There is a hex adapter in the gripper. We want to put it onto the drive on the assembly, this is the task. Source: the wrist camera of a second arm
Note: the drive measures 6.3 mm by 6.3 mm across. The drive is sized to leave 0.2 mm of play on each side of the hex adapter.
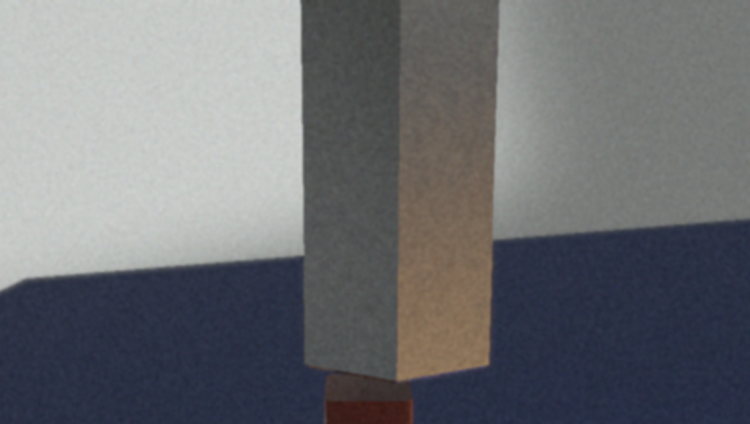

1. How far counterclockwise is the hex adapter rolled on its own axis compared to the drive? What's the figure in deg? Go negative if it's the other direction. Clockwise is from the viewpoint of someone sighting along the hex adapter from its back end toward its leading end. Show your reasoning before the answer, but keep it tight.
Across its leading end, its midline runs from (307, 352) to (485, 353)
Matched to the drive, that would run from (307, 352) to (484, 353)
So it's rolled about 1° clockwise
Final answer: -1

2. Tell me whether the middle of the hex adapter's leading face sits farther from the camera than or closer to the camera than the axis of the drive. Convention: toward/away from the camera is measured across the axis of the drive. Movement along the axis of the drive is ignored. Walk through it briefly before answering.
Leading end at (396, 353), drive at (368, 387)
Gap along the axis ≈ 2.3 mm
Pushed straight on, it lands at (396, 383)
Its miss has a component of 4.0 px farther from the camera
Scale that way ≈ 4.13 px/mm
Offset = 4.0 / 4.13 = 1.0 mm
Final answer: Farther

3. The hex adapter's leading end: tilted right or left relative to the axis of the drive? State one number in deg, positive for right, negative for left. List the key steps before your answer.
Leading end at (396, 353)
20 mm back along its center line: (398, 77)
If it were straight, that would be at (398, 77)
The difference has a component of 0.4 px right
At about 14.4 px/mm, that's 0.4 / 14.4 = 0.0 mm
Its back end leans asin(0.0 / 20) = 0° that way
Final answer: 0

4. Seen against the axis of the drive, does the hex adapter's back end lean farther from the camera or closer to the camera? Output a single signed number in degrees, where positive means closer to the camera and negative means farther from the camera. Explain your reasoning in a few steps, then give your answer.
If it were straight, the hex adapter would be seen about 73° from end-on
It's seen about 73° from end-on
Its back end leans 73 - 73 = 0°
Final answer: 0

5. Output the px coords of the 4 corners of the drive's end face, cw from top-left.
(326, 374), (410, 374), (412, 400), (324, 400)

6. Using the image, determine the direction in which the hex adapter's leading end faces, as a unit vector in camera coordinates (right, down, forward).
[0.00, 0.95, 0.32]
